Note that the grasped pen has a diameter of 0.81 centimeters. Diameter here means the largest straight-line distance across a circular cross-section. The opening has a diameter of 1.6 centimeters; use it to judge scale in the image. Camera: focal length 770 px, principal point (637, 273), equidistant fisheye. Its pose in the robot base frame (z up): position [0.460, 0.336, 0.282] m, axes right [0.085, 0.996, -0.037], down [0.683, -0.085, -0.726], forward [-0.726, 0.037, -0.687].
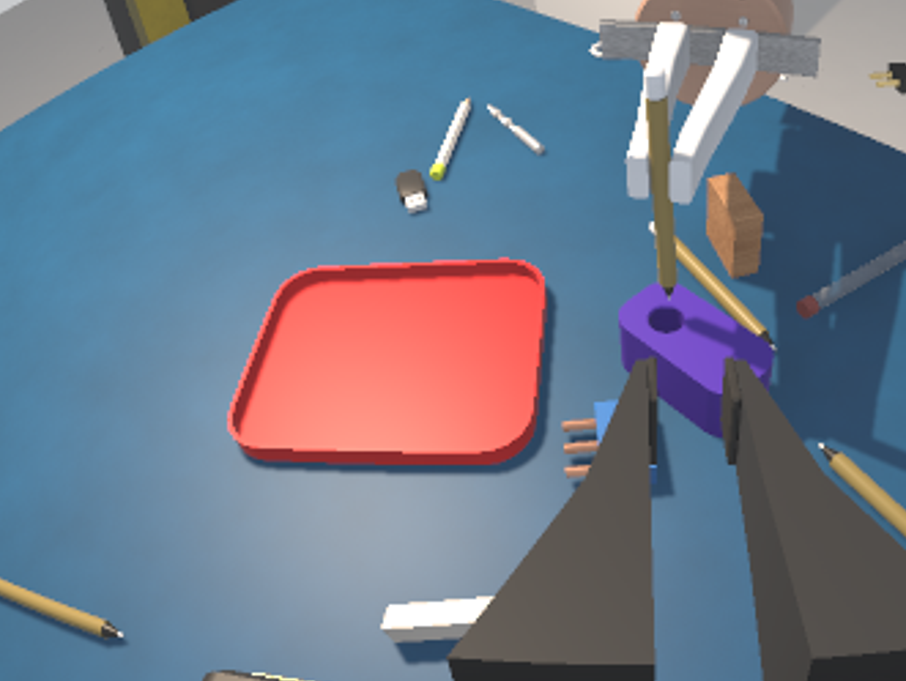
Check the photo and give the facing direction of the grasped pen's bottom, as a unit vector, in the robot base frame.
[0.05, 0.03, -1.00]
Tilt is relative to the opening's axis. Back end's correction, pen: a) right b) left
a
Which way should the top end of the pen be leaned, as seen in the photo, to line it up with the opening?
Right
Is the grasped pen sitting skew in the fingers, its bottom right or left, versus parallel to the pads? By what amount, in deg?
3° right
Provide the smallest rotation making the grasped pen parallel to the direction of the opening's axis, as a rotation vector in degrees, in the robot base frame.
[-2, 3, 0]
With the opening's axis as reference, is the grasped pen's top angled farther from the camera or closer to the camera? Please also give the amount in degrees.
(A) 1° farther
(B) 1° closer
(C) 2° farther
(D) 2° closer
C
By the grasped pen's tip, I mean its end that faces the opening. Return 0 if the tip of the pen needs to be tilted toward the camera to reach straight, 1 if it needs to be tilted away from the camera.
1
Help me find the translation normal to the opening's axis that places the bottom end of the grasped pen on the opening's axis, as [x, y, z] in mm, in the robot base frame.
[3.0, -1.6, 0.0]
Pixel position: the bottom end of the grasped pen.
(669, 299)
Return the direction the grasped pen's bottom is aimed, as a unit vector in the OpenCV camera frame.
[0.07, 0.75, 0.65]
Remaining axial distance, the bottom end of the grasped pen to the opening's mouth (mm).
9.1 mm
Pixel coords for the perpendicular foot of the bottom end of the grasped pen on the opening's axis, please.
(666, 304)
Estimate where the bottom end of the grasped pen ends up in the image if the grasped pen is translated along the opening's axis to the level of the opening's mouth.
(669, 313)
